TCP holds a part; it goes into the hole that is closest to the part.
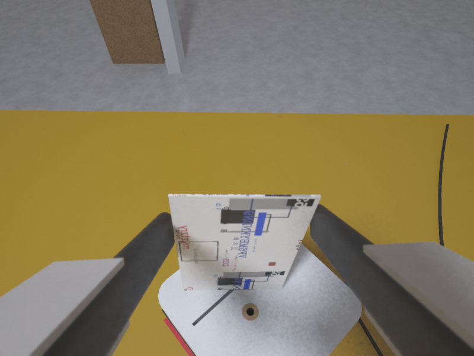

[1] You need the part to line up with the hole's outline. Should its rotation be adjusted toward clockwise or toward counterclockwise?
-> It should be adjusted toward counterclockwise.
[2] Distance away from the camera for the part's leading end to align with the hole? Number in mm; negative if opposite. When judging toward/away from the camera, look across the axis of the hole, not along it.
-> 1.0
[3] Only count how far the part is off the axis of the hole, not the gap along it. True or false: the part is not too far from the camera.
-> True
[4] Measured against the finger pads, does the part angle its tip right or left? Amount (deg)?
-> left, 6 degrees
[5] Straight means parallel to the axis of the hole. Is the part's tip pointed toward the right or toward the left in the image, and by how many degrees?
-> Toward the left, 3°
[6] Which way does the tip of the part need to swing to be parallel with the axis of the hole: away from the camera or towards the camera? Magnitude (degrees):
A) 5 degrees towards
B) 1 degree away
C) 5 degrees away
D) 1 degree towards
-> C
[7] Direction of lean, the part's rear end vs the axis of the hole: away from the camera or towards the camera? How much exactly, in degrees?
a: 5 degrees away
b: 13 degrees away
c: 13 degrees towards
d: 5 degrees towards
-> a
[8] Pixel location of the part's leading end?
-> [232, 289]
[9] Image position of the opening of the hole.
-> [231, 290]
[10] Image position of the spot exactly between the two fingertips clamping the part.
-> [241, 225]
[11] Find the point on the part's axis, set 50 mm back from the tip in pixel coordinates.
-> [239, 244]
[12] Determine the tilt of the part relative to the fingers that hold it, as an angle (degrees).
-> 46 degrees
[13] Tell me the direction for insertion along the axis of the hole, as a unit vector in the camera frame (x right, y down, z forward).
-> [-0.01, 0.58, 0.81]
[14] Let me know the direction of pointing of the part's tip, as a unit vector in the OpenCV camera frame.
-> [-0.06, 0.64, 0.76]
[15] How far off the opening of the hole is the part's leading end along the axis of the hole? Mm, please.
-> 5.3 mm
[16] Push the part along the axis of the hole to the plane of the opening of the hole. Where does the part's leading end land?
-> [232, 291]
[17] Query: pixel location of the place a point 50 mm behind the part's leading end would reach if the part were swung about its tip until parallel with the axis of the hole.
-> [232, 253]
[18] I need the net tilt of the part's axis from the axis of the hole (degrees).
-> 6 degrees
